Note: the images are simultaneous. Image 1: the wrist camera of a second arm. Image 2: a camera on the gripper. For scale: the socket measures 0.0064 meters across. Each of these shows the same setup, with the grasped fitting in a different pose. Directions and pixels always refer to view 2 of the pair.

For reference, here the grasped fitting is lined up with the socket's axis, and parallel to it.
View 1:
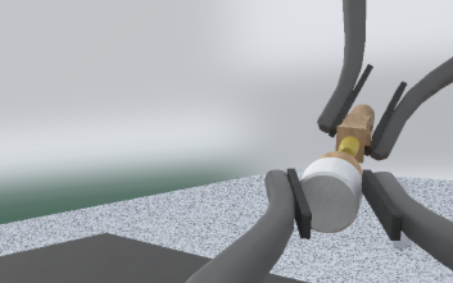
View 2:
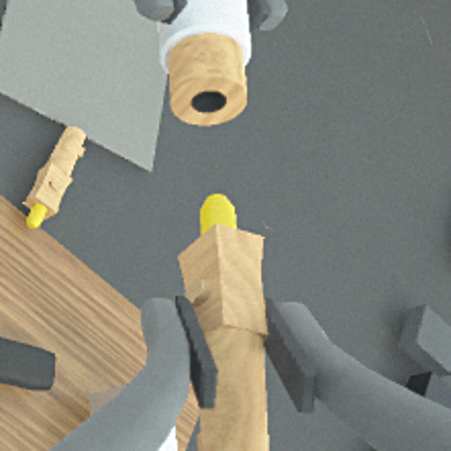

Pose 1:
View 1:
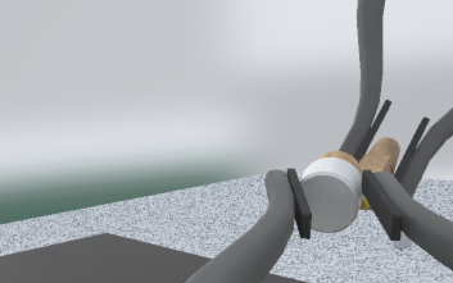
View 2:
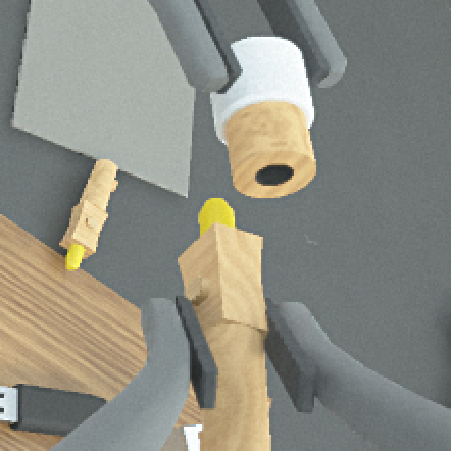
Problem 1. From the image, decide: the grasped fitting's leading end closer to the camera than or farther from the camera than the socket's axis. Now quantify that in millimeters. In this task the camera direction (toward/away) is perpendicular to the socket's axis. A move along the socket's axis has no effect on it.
3 mm farther

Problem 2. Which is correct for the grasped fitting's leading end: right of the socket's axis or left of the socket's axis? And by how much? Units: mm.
10 mm left

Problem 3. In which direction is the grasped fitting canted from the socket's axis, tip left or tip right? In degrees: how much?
2° right

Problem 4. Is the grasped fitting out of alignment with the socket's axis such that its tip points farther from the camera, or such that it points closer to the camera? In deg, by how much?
5° farther
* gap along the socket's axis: 2 mm

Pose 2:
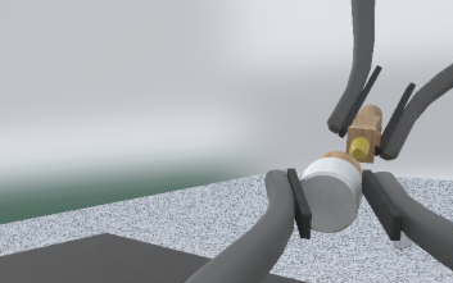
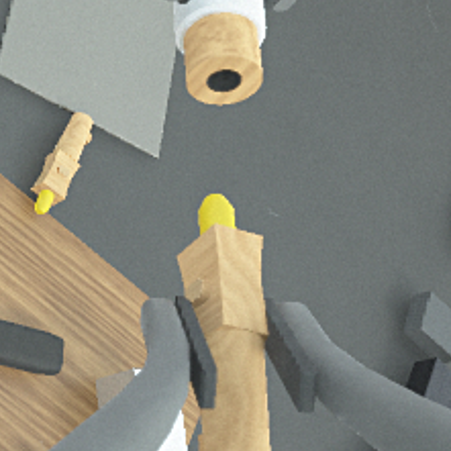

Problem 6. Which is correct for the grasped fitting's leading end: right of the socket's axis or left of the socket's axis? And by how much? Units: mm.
3 mm left

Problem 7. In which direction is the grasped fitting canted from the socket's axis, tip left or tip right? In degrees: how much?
1° left

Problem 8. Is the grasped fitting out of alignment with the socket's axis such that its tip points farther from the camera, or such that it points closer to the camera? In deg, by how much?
0°
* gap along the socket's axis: 26 mm

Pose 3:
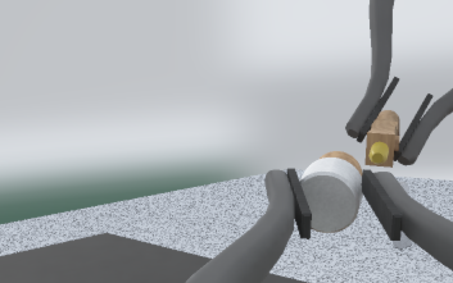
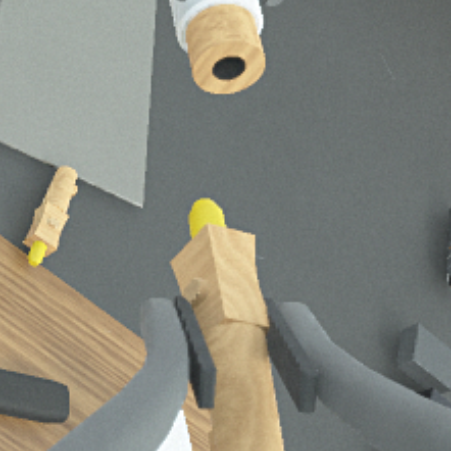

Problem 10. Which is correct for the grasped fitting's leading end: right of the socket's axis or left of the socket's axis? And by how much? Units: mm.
9 mm left

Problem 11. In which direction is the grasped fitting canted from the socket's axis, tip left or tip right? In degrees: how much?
0°

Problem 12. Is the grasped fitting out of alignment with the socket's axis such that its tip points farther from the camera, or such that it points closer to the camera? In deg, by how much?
0°
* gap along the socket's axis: 33 mm
